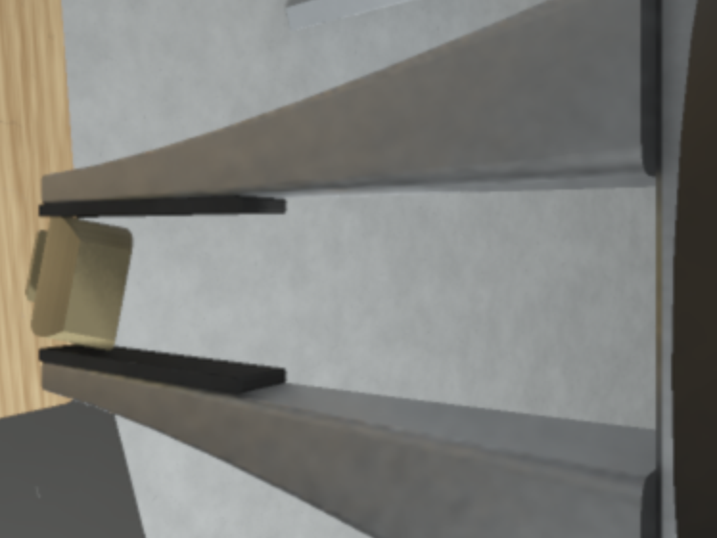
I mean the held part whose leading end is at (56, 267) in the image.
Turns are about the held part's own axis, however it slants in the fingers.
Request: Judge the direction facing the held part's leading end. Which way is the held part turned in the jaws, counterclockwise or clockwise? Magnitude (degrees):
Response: counterclockwise, 11 degrees

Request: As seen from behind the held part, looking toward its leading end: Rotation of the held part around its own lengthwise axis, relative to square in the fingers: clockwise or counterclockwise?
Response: clockwise

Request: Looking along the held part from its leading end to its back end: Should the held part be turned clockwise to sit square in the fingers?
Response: yes

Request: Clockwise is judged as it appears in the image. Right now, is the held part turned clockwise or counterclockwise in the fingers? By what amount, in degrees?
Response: clockwise, 11 degrees
